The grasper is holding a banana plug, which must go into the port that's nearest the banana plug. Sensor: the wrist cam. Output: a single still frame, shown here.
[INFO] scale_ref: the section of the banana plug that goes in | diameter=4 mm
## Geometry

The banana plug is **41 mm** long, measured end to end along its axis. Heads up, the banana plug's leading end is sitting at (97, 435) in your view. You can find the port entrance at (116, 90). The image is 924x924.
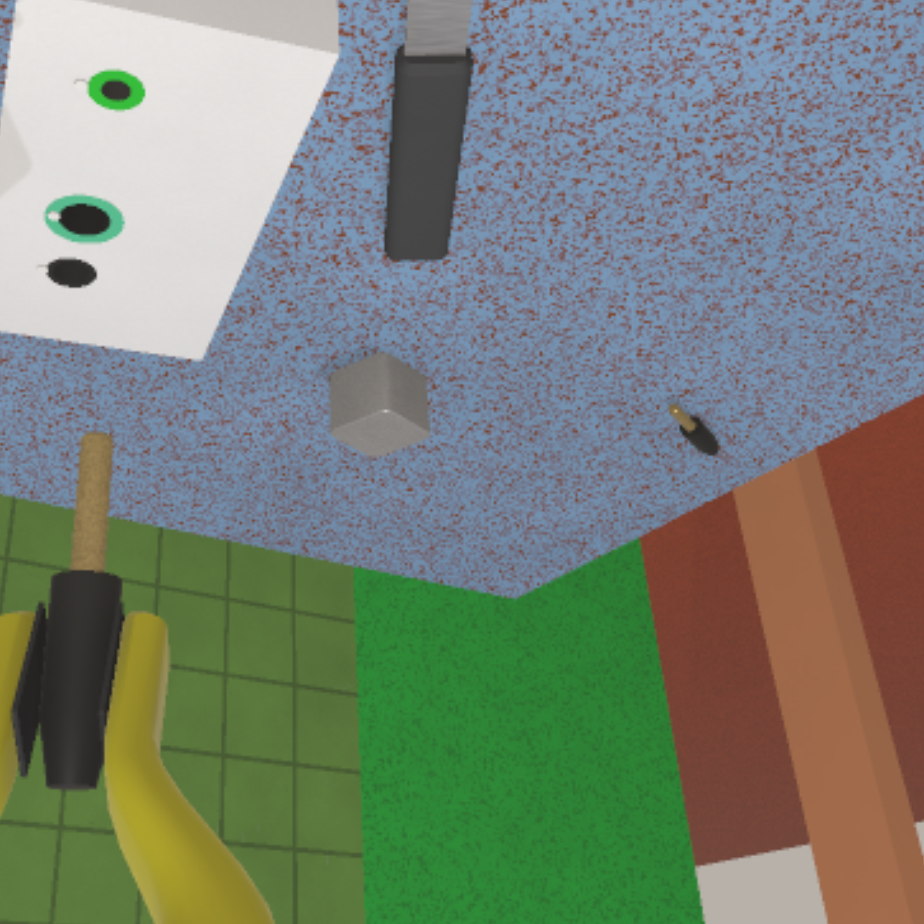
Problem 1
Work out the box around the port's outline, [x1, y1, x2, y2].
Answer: [100, 79, 131, 100]

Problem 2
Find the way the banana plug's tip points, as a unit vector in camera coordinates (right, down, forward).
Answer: [0.00, -0.89, 0.45]

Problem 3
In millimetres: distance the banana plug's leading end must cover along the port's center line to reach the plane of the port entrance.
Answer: 53.9 mm

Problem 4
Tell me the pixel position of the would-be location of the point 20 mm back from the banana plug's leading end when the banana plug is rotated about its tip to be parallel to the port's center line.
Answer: (83, 591)

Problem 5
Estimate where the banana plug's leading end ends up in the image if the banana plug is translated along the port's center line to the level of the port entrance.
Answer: (127, 108)

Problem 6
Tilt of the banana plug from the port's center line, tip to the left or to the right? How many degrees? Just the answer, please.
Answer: 1° left

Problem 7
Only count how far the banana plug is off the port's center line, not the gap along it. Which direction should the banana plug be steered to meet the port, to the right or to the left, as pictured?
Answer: It should be steered to the left.

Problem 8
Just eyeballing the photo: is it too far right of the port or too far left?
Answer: It's too far right.

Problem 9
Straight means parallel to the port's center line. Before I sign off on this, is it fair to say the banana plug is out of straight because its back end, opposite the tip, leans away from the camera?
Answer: Yes

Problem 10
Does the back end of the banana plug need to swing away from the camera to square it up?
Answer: No

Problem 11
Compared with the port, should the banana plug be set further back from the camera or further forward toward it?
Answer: Further forward

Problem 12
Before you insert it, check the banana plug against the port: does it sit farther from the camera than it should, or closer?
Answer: Farther

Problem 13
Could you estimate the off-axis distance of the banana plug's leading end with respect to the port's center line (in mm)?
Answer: 4.0
